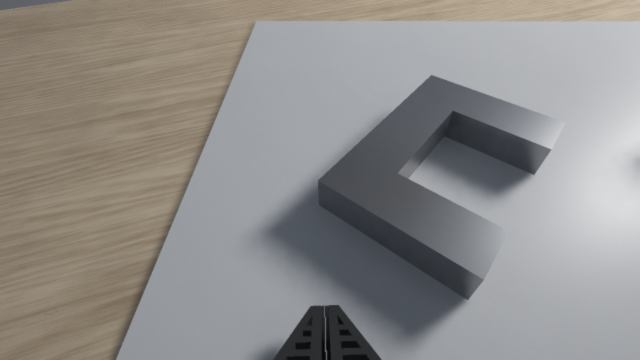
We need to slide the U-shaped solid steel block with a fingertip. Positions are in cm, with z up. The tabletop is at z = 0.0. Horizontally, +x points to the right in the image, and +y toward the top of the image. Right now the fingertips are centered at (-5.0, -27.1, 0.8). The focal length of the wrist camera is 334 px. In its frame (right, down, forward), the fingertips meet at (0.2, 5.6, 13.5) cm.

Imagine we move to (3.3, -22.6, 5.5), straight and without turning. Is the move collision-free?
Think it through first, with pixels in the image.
Path of the gripper's tip: (325, 318) to (538, 153)
Height above the table: 0.8 cm to 5.5 cm
Nothing is in the way.
Answer: Yes

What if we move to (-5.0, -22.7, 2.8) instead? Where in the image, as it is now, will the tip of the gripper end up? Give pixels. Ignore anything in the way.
(323, 201)
